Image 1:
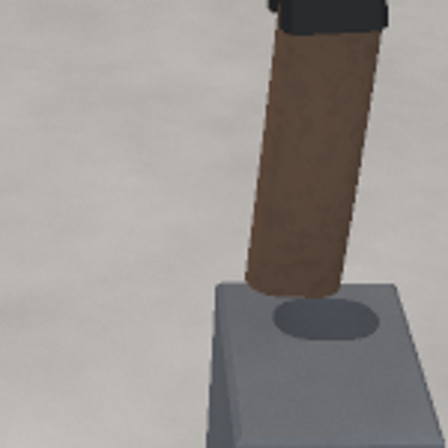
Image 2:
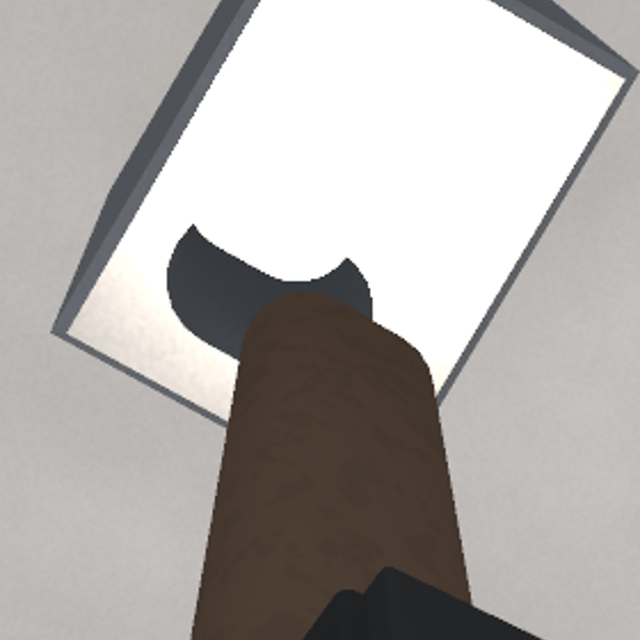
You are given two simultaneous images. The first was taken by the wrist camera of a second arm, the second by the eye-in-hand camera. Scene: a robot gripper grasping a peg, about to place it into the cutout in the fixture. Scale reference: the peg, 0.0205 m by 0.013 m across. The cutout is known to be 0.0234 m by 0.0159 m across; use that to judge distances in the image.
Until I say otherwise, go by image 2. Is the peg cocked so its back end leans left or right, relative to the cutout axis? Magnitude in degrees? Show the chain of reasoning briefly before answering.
Leading end at [337, 373]
30 mm back along its center line: [338, 533]
If it were straight, that would be at [353, 543]
The difference has a component of 14.8 px left
At about 12.71 px/mm, that's 14.8 / 12.71 = 1.2 mm
Its back end leans asin(1.2 / 30) = 2° that way, so its leading end points right
Answer: Left, 2°
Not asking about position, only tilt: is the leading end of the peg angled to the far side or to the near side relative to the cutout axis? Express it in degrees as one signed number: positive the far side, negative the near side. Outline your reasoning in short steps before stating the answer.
If it were straight, the peg would be seen about 25° from end-on
It's seen about 23° from end-on
Its back end leans 25 - 23 = 2° to the near side, so its leading end points to the far side
Answer: 2
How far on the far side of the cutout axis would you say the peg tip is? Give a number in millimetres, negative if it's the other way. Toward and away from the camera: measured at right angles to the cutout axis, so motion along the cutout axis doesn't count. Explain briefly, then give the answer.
Image 2: leading end at [337, 373], cutout at [270, 295]
Image 1: leading end at [292, 280], cutout at [326, 319]
Let g be the gap along the axis, d the offset away from image 2's camera, and s the offset to the right in image 2
s ≈ 6.7 mm
In image 2 it looks 7.4 mm out along the axis: 0.37 g + 0.93 d - 0.06 s = 7.4
In image 1 it looks 7.3 mm out along the axis: 0.83 g + 0.4 d - 0.39 s = 7.3
Solving: g = 9.8 mm, d = 4.5 mm
Answer: 4.5
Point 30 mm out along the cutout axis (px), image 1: [339, 198]
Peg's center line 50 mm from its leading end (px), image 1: [324, 64]
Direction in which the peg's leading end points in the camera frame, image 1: [-0.06, 0.85, 0.52]
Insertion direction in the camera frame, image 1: [-0.01, 0.86, 0.52]
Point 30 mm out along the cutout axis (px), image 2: [267, 432]
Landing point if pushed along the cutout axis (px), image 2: [333, 333]
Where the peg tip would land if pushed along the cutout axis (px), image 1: [289, 318]
